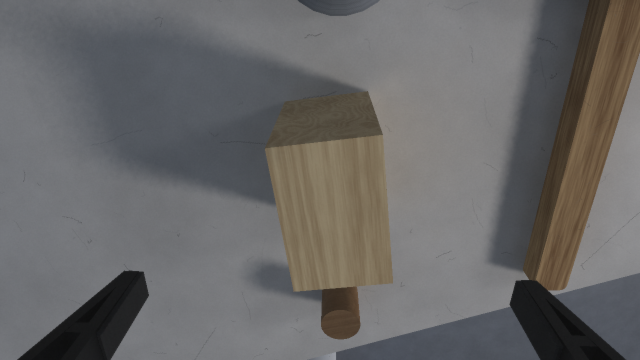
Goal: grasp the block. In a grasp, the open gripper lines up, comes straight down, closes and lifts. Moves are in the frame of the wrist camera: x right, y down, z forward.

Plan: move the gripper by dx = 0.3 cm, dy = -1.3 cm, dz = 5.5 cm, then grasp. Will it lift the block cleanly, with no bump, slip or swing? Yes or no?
Yes

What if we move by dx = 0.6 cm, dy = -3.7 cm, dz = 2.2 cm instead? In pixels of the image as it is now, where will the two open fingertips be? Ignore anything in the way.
(189, 165) and (498, 171)

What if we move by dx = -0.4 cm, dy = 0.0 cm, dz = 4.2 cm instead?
(179, 257) and (451, 263)

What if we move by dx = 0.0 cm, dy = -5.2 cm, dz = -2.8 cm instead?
(96, 94) and (569, 100)

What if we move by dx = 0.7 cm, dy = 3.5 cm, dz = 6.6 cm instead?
(222, 321) and (458, 327)
